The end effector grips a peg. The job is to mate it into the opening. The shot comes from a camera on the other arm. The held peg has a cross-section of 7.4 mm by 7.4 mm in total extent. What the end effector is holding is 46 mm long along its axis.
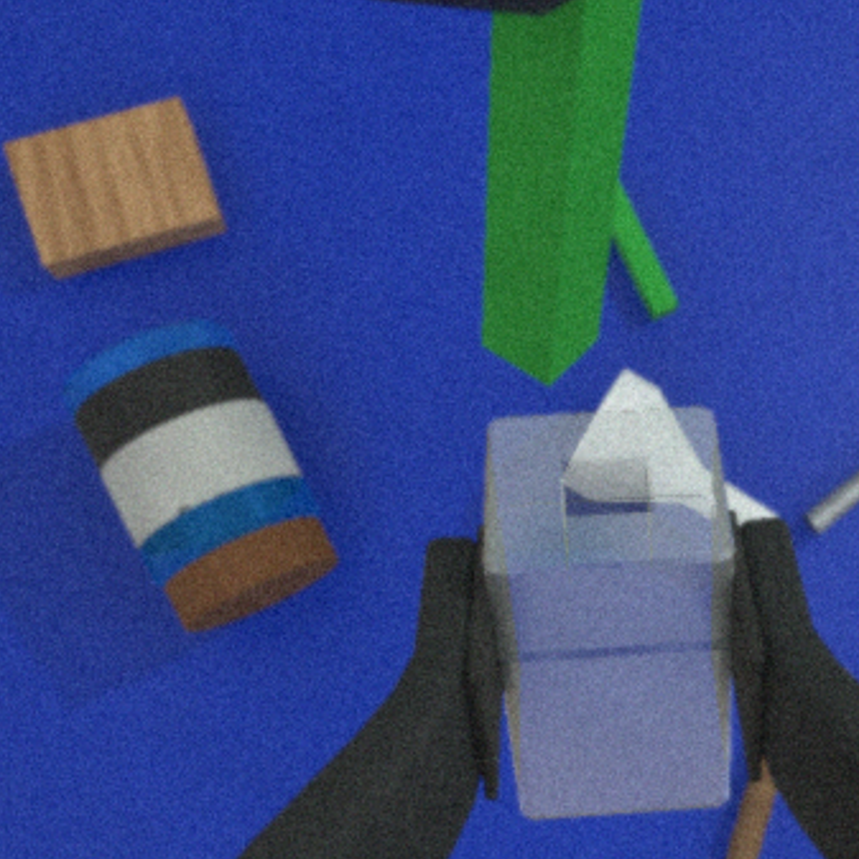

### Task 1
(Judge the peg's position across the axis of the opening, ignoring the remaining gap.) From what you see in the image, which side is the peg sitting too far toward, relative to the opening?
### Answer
The left
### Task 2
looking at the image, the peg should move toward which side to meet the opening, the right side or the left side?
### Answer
the right side
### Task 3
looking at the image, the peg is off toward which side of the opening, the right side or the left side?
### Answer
the left side
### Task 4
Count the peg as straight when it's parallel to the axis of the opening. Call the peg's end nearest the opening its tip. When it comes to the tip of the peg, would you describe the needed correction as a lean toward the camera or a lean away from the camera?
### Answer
Toward
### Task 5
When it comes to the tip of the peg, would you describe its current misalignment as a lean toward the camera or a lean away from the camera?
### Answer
Away
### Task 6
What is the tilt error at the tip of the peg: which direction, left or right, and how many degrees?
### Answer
Left, 7°
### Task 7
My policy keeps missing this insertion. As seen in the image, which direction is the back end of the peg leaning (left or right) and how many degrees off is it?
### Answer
Right, 7 degrees
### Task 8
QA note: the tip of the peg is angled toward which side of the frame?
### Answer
Left
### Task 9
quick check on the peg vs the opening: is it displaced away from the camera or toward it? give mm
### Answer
away from the camera, 6 mm
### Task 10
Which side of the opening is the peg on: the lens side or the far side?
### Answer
the far side
